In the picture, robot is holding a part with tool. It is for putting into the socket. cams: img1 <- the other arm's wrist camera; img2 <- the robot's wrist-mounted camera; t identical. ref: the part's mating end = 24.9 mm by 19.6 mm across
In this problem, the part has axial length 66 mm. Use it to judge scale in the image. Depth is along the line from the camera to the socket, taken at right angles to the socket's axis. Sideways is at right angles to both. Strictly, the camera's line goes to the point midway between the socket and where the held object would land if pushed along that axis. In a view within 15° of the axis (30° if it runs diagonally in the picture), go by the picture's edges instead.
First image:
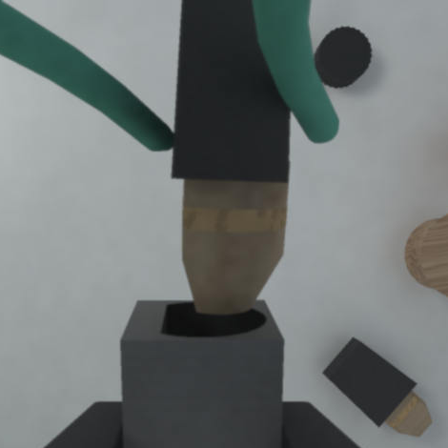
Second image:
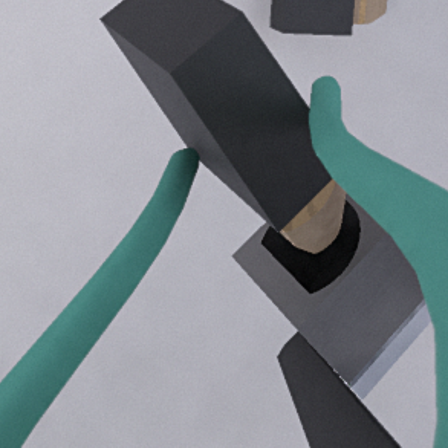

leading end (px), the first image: (216, 303)
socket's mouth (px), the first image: (201, 317)
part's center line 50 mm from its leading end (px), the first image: (228, 31)
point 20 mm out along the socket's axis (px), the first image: (201, 216)
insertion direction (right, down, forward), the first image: [0.00, 0.98, 0.20]
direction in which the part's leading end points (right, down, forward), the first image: [-0.04, 0.97, 0.23]
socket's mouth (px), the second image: (308, 242)
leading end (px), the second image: (312, 226)
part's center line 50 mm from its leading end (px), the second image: (209, 77)
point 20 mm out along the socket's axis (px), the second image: (267, 191)
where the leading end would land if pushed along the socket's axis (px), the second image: (317, 233)
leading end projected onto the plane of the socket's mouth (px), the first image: (216, 317)
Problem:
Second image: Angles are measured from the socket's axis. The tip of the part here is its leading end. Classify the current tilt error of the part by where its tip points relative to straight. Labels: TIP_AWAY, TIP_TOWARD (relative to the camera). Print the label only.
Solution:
TIP_AWAY
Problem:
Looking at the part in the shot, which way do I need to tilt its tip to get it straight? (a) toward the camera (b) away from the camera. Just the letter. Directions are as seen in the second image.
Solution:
a
